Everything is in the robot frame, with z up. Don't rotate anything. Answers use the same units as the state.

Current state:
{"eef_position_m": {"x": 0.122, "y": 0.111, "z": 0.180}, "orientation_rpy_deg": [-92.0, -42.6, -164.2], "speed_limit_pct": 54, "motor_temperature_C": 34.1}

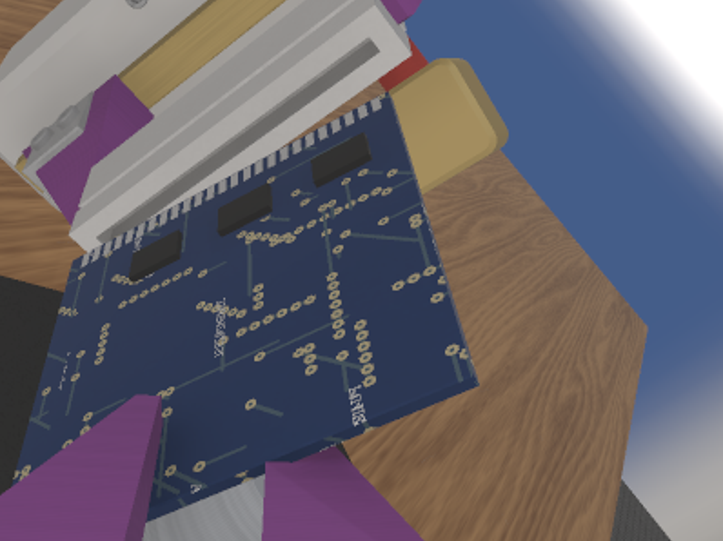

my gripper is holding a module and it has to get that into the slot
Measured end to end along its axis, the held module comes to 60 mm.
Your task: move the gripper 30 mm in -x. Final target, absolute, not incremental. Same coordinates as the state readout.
{"x": 0.092, "y": 0.111, "z": 0.180}
